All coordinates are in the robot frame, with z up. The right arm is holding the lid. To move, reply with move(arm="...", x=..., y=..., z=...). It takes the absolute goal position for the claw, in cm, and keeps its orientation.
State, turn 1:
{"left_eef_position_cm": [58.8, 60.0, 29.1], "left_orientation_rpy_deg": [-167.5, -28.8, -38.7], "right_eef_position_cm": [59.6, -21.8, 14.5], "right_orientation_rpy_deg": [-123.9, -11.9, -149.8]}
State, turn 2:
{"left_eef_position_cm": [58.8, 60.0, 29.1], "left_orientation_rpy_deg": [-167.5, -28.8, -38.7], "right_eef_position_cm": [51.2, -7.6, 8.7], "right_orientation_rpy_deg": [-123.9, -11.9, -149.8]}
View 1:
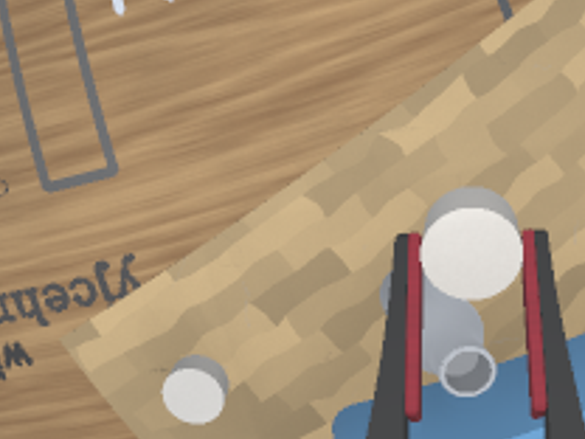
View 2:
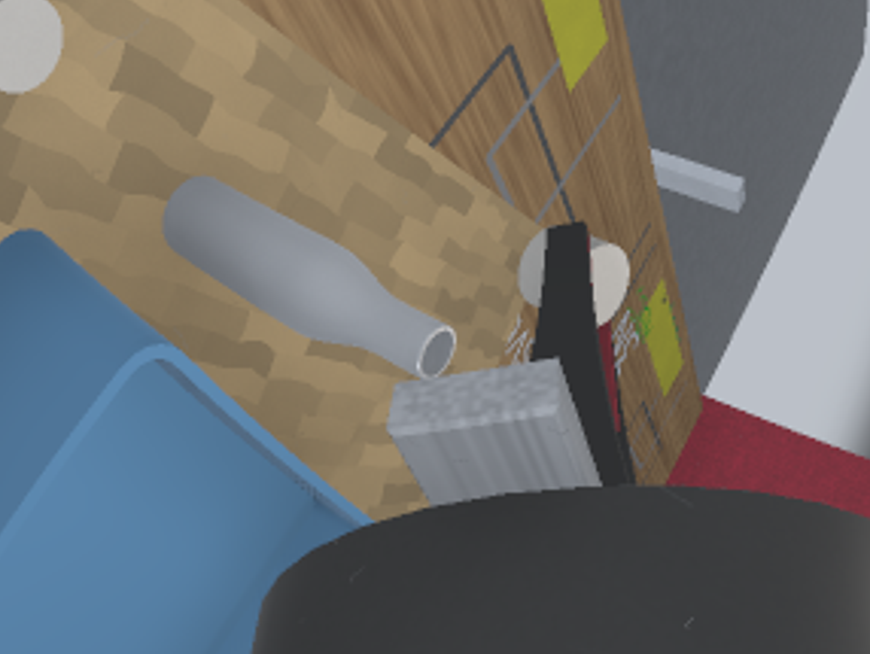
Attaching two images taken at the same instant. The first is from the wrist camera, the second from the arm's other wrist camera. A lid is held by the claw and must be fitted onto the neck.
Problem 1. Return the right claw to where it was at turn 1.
move(arm="right", x=59.6, y=-21.8, z=14.5)
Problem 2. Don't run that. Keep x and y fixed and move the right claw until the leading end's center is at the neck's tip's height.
move(arm="right", x=51.2, y=-7.6, z=8.2)
